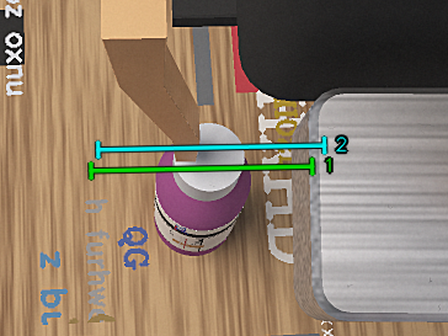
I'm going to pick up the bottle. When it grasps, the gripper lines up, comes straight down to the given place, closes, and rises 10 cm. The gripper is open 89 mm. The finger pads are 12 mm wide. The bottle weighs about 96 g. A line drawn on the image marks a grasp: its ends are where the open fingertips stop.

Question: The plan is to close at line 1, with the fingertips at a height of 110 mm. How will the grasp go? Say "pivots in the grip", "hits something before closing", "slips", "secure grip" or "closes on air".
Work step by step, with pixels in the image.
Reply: Open fingertips: (91, 170) and (312, 166)
Way in: clear.
The fingers overlap it by 7 mm from their tips.
Width at the pads: 27 mm
Once gripped, the pads press on it head-on.
Weight: about 96 g
Center of mass: (199, 194), 3 mm horizontally from the middle of where it's gripped
The pads can hold that.
Answer: secure grip
